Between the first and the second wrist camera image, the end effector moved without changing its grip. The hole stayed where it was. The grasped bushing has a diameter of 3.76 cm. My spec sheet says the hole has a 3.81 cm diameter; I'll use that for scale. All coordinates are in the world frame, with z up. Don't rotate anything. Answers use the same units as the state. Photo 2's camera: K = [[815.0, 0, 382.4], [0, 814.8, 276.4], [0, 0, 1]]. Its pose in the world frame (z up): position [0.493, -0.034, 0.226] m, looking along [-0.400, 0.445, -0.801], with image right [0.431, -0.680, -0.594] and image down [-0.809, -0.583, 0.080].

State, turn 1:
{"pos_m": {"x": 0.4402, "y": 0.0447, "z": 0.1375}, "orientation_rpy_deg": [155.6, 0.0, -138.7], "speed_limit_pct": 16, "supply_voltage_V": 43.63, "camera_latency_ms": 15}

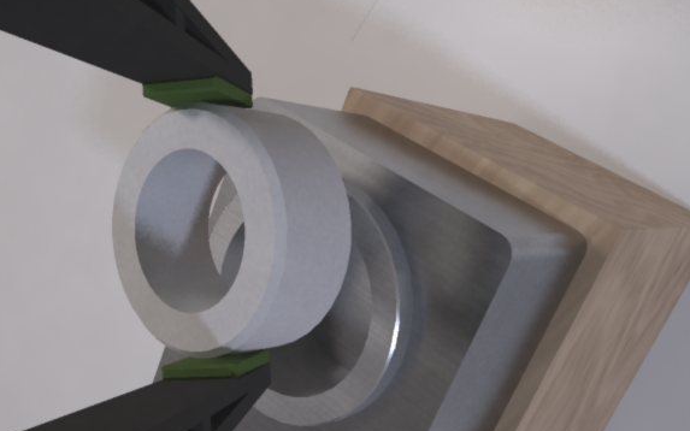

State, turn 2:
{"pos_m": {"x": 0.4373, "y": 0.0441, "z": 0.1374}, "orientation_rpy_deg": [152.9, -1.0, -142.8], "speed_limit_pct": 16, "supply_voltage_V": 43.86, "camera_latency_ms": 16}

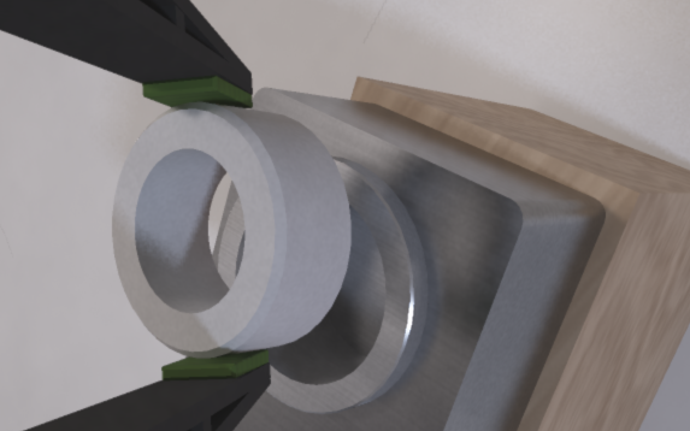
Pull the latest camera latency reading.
16 ms

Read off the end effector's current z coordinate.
0.1374 m

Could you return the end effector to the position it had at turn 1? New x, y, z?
{"x": 0.4402, "y": 0.0447, "z": 0.1375}

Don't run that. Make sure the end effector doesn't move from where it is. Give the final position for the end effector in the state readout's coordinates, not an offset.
{"x": 0.4373, "y": 0.0441, "z": 0.1374}
